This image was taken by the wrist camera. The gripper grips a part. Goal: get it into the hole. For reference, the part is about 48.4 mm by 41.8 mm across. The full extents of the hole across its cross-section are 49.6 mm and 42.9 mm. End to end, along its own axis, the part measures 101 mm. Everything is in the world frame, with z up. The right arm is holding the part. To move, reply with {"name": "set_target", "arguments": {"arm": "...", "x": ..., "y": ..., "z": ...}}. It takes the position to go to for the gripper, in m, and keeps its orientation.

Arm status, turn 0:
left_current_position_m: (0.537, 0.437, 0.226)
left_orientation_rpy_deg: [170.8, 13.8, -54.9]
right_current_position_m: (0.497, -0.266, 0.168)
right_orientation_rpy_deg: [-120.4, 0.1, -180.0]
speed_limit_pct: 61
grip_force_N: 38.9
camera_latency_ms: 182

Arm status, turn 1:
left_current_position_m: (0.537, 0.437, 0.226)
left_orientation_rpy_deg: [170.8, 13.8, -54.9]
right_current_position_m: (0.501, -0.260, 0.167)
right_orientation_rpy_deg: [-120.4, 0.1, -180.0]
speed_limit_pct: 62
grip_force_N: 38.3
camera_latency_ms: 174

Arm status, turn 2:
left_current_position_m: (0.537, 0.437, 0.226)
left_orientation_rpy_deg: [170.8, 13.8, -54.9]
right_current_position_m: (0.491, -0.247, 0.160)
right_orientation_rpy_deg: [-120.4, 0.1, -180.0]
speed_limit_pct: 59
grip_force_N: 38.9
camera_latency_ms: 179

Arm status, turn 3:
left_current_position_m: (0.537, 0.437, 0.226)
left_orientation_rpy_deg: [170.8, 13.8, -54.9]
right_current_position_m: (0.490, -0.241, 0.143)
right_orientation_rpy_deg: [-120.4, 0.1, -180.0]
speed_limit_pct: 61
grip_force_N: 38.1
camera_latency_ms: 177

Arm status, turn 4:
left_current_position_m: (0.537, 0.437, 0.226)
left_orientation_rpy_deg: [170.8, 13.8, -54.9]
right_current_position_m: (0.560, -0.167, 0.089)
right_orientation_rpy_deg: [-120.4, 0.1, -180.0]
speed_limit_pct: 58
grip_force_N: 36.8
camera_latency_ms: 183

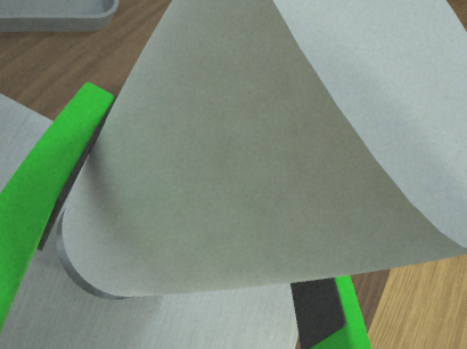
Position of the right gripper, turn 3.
(0.490, -0.241, 0.143)
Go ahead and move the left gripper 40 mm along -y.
{"name": "set_target", "arguments": {"arm": "left", "x": 0.537, "y": 0.397, "z": 0.226}}
